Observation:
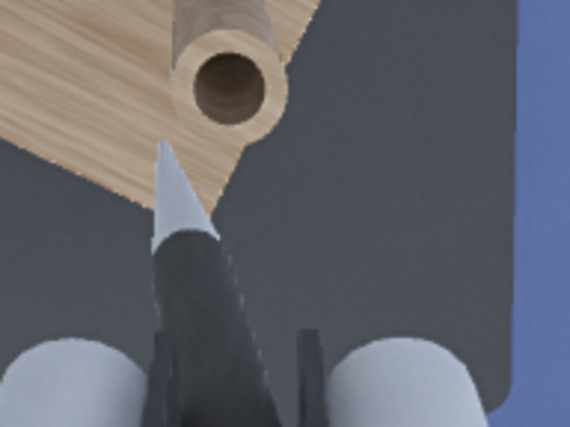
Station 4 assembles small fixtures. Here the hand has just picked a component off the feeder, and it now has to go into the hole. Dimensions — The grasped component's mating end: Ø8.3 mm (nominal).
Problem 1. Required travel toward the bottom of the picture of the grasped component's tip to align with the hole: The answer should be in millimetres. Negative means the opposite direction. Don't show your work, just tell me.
-1
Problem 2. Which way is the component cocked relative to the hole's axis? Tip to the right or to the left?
left
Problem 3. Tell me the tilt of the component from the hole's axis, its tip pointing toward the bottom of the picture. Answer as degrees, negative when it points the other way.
0.0
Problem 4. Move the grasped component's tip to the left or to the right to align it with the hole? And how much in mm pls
right, 10 mm
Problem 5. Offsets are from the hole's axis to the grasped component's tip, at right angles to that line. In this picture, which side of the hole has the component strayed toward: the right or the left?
It has strayed toward the left.
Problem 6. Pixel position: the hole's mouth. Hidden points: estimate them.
(229, 89)
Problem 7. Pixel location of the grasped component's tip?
(163, 145)
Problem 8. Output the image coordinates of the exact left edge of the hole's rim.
(193, 90)
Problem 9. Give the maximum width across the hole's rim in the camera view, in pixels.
74 px
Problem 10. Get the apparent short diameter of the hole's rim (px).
72 px
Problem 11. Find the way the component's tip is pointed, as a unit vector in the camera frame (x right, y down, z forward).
[-0.17, -0.49, 0.85]
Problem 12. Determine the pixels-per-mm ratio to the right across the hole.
6.3
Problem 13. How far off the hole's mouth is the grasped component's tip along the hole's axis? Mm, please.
Hard to tell when looking along the axis: about 22 to 45 mm. A side view would help.
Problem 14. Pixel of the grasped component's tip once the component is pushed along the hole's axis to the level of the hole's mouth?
(165, 99)
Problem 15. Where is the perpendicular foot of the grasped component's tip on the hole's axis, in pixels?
(235, 134)
